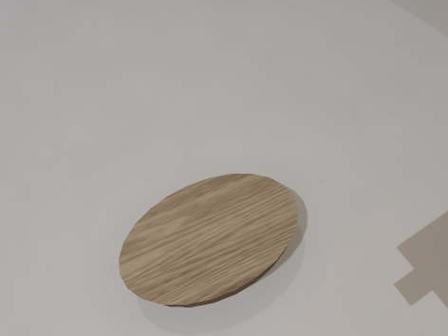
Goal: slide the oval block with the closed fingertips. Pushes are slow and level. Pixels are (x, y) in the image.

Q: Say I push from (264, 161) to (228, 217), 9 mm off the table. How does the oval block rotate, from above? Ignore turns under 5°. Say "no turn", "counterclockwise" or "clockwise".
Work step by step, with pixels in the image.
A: In the image, it goes mostly down.
The center of mass is at (212, 239).
The push's line passes through the center of mass.
Pushing down, through the center of mass, slides it with almost no turn.
Answer: no turn
